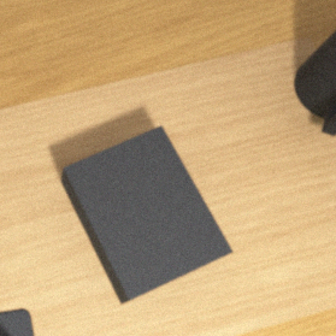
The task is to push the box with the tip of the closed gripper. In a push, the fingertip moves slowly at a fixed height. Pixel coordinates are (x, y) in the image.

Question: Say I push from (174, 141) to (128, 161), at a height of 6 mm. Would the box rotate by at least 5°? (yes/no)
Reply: yes
